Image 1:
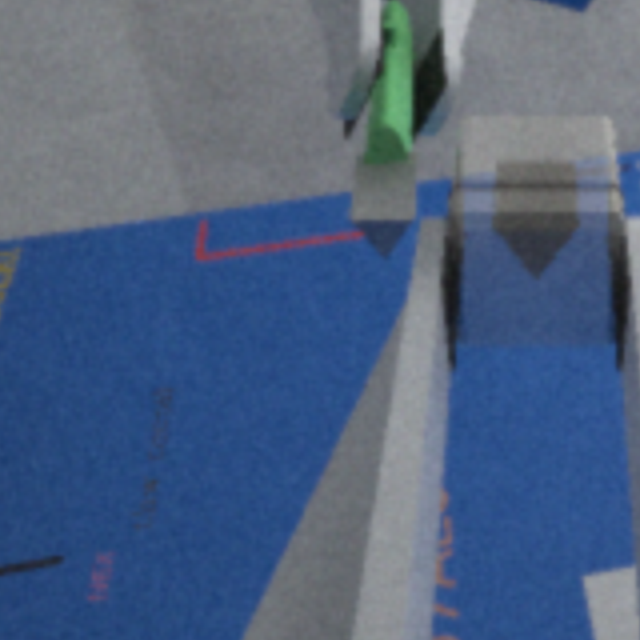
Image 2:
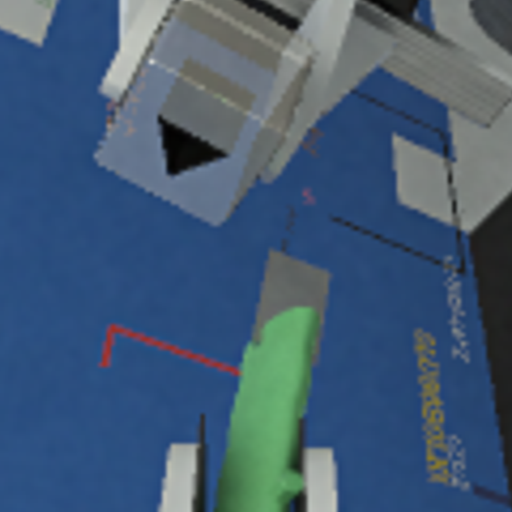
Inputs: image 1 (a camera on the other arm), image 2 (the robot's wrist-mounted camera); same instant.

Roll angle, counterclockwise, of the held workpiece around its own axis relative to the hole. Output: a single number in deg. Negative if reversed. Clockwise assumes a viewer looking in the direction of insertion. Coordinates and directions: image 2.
2

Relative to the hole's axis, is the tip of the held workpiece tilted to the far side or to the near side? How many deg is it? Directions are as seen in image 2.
1 degree to the near side

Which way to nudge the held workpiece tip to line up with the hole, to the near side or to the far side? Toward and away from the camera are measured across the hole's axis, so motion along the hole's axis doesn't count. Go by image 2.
Near side

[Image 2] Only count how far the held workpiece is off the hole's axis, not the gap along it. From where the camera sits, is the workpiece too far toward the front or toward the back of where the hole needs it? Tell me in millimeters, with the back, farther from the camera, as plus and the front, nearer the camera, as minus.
+16.8 mm

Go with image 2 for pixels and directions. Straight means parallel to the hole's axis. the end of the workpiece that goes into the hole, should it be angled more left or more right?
right

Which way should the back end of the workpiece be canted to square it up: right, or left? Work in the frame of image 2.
It should be canted left.
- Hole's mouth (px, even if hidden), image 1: (535, 179)
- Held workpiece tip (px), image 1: (383, 233)
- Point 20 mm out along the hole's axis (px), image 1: (535, 107)
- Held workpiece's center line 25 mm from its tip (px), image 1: (388, 143)
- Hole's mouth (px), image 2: (185, 149)
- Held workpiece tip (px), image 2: (292, 270)
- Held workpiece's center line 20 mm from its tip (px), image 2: (274, 372)
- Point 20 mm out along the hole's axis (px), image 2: (142, 242)
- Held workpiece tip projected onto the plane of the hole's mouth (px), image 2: (293, 267)
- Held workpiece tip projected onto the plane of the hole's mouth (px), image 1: (383, 236)

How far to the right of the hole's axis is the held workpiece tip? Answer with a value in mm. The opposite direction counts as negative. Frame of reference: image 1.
-23.8

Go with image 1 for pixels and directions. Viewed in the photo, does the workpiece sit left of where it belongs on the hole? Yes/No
Yes

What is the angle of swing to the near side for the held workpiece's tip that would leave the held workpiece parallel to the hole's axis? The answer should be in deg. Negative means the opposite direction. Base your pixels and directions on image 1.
-1
